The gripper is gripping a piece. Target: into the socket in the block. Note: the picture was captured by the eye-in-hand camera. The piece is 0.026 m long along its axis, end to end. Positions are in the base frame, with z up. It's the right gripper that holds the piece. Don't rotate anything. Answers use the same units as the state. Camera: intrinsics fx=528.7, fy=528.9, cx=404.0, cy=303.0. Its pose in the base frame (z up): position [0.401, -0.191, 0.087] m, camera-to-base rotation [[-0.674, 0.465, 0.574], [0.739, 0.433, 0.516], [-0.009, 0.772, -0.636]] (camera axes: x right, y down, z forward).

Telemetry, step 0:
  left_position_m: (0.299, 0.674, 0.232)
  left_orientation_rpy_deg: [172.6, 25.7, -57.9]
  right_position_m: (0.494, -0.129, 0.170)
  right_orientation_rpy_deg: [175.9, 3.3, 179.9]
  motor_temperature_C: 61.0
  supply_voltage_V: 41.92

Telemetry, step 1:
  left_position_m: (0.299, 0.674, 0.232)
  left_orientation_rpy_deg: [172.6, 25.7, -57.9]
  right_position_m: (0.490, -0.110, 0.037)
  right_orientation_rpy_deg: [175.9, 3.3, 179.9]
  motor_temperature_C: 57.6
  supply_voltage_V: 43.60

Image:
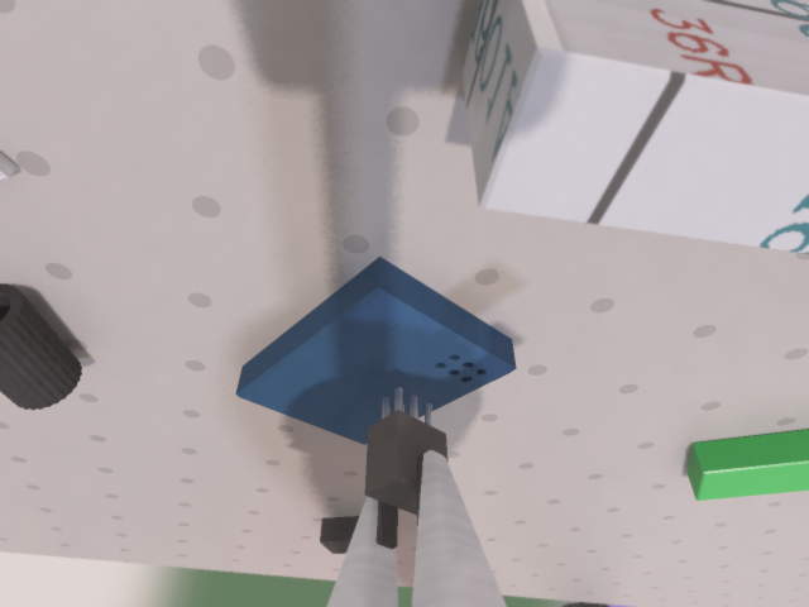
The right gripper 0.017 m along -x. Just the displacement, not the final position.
(-0.017, 0.000, 0.000)
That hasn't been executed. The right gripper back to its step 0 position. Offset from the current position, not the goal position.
(0.004, -0.019, 0.133)
